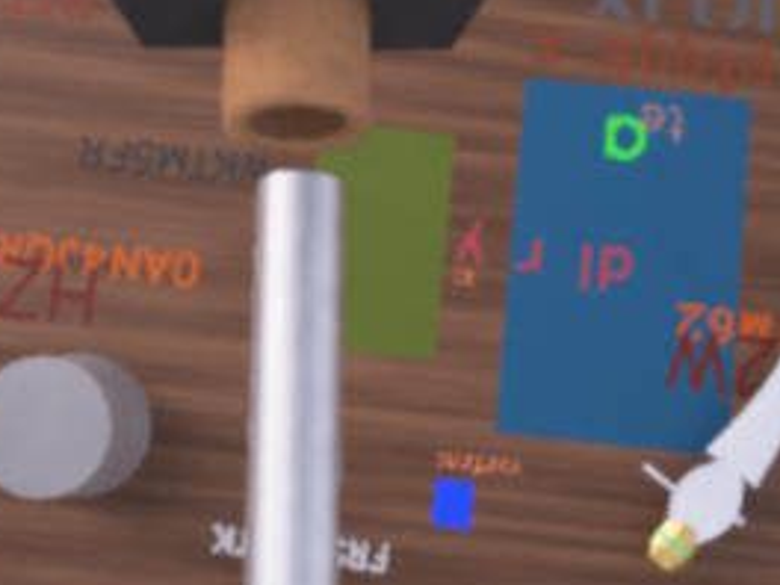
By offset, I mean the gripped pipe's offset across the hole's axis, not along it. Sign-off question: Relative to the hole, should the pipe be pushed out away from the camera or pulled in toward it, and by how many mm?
In toward the camera, 2.1 mm

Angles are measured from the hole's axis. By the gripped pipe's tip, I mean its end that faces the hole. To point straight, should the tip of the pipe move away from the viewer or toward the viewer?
away

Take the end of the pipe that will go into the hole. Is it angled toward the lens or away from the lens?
Toward the lens

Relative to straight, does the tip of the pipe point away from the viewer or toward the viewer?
toward
